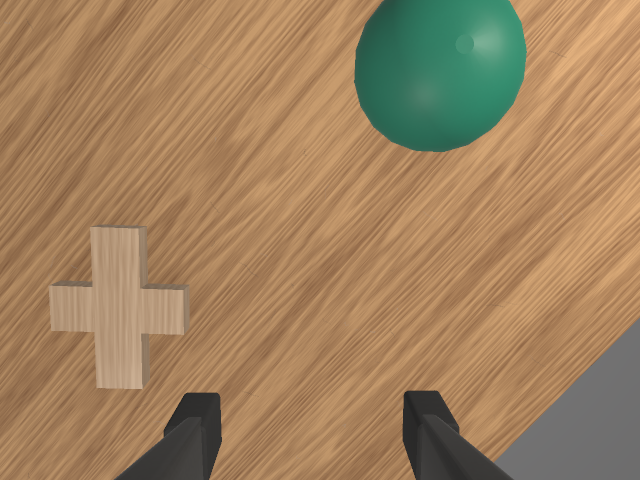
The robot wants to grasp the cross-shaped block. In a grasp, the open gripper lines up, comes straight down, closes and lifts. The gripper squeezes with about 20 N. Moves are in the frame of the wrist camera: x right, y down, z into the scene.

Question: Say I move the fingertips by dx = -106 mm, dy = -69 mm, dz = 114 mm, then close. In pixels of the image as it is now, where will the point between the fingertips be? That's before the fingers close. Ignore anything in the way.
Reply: [115, 198]

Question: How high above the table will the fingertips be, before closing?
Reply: 8 mm

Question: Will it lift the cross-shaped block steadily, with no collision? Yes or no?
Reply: No

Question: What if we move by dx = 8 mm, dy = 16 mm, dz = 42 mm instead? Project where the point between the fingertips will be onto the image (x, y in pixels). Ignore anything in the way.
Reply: [336, 414]

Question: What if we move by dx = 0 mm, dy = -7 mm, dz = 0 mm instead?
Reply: [312, 390]

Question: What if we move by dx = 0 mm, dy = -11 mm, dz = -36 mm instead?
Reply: [308, 437]

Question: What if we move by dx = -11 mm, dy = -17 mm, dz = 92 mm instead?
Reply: [292, 302]

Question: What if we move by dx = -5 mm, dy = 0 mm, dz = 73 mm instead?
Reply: [304, 348]

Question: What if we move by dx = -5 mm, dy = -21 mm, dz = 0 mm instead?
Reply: [294, 339]
